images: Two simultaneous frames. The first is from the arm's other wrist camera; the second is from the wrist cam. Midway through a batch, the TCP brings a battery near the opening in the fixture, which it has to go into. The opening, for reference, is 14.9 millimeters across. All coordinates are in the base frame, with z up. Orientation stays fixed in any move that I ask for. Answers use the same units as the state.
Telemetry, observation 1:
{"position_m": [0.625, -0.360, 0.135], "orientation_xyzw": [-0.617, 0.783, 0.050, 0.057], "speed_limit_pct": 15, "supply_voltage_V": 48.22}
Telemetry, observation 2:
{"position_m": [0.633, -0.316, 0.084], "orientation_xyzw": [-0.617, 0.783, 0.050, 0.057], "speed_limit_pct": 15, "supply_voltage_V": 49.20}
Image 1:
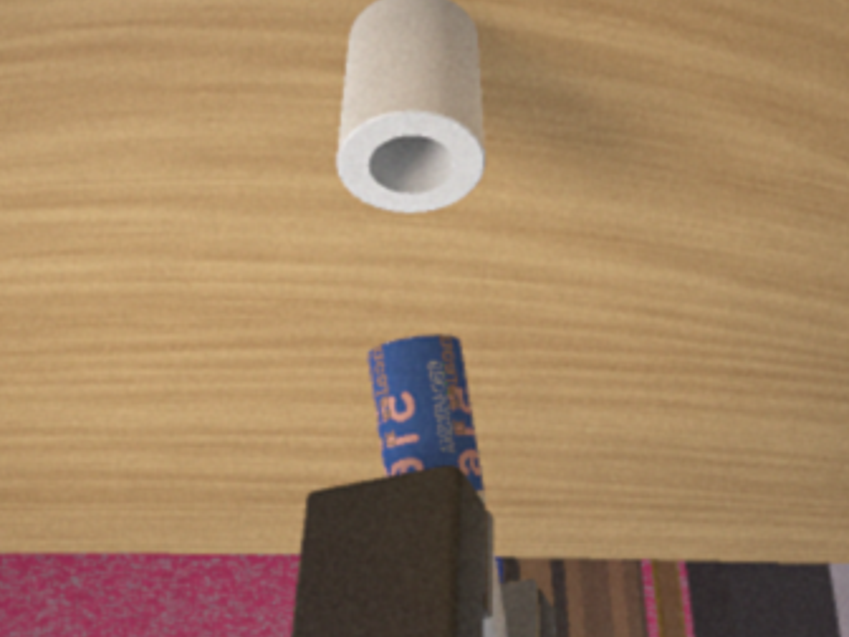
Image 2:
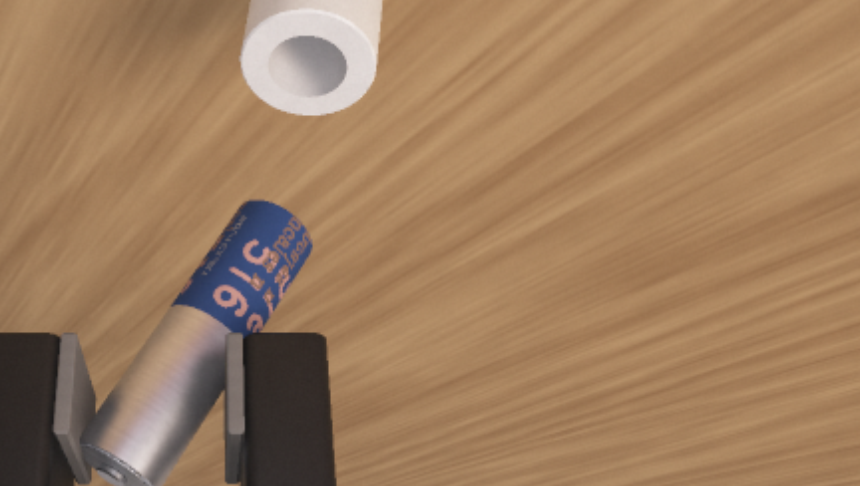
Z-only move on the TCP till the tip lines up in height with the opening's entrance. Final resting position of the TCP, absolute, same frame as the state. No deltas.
[0.633, -0.316, 0.047]
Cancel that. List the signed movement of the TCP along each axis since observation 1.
[0.008, 0.044, -0.051]
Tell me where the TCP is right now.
[0.633, -0.316, 0.084]
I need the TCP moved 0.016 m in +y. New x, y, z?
[0.633, -0.300, 0.084]
